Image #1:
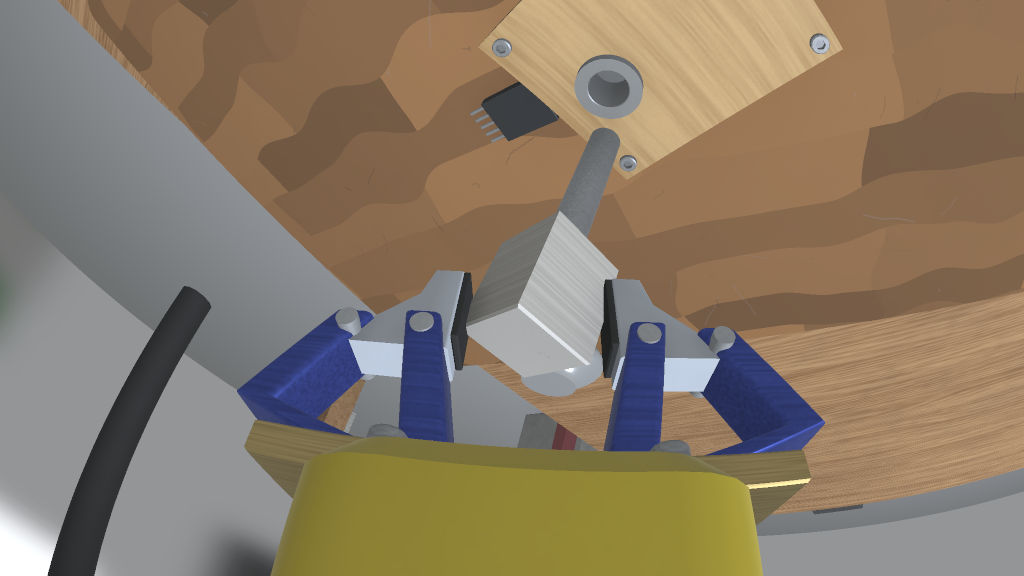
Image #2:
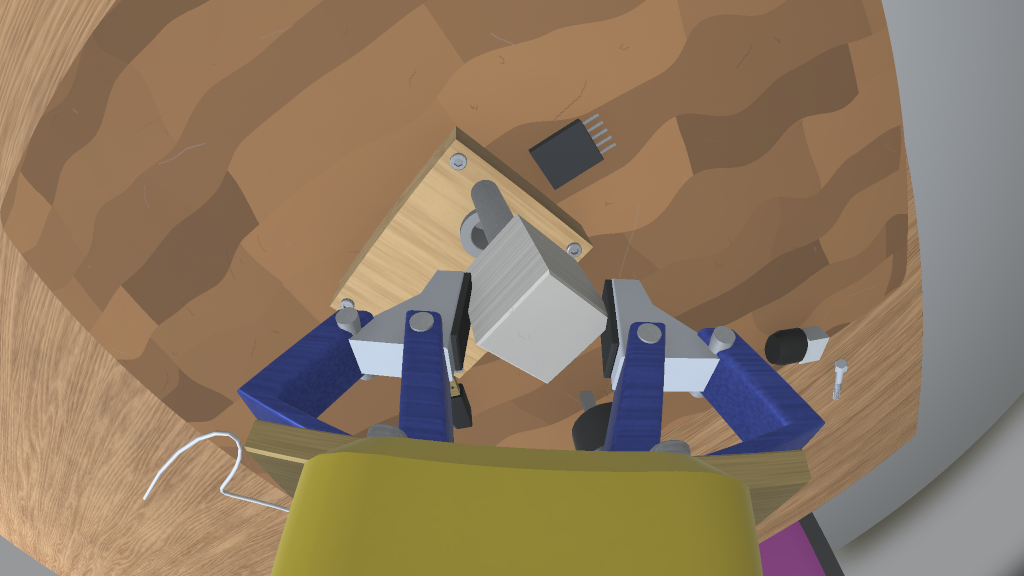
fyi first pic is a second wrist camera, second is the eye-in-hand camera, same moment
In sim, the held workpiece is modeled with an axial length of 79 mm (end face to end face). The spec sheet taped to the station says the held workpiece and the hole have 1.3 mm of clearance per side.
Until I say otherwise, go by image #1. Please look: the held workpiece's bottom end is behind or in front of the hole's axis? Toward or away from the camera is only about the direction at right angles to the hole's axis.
Behind

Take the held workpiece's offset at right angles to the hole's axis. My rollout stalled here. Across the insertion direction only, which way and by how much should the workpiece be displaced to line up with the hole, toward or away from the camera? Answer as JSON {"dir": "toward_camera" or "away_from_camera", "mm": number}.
{"dir": "toward_camera", "mm": 17.0}

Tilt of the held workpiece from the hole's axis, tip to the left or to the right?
Right

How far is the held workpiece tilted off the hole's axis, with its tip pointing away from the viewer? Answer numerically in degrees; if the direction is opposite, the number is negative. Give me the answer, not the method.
-1

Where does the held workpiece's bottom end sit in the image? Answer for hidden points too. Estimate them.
(606, 138)

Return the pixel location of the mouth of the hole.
(608, 89)

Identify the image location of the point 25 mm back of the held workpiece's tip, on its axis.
(587, 185)

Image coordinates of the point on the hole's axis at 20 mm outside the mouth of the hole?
(601, 123)

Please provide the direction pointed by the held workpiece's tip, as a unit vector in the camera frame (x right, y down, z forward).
[0.35, -0.75, 0.56]

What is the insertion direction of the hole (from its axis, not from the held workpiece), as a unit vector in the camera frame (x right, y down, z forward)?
[0.25, -0.77, 0.59]

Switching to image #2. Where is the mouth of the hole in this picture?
(488, 235)

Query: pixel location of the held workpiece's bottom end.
(484, 191)

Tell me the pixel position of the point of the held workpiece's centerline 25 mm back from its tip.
(497, 221)

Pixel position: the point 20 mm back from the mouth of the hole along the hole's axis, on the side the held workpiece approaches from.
(492, 263)

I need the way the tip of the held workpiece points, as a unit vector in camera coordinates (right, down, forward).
[-0.21, -0.53, 0.82]

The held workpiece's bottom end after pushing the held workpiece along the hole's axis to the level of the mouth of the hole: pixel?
(484, 191)

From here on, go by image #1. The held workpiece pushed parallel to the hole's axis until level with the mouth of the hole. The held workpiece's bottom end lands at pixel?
(606, 137)

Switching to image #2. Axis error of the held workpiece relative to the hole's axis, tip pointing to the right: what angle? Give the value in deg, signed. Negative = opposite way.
-6

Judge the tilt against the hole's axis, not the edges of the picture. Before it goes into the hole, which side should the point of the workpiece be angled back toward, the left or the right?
It should be angled back toward the right.
